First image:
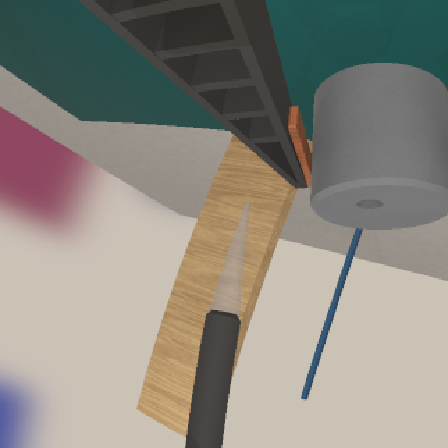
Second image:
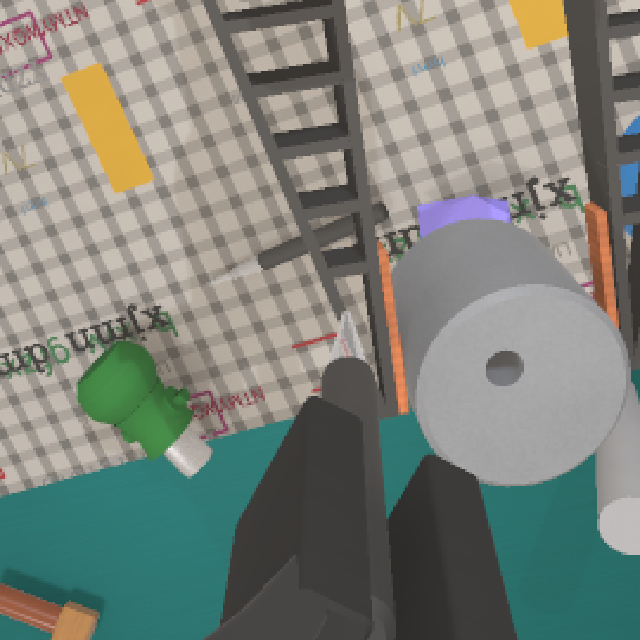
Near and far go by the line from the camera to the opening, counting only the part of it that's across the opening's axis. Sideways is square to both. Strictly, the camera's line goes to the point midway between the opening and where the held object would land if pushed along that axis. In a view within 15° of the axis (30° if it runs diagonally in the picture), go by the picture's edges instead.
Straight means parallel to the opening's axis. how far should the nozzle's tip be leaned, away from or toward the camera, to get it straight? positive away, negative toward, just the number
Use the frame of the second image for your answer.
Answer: -8°
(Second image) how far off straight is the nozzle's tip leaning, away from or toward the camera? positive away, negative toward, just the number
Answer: +8°
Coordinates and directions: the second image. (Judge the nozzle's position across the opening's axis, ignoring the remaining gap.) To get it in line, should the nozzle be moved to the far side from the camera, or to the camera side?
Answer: To the far side from the camera, 25.9 mm.
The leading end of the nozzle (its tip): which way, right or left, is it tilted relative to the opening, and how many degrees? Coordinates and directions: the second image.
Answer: Right, 6°
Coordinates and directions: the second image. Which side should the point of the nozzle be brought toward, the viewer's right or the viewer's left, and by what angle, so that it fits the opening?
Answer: The viewer's left, 6°
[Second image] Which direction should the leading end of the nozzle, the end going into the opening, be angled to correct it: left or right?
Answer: left
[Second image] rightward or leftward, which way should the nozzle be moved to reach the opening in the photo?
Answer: rightward
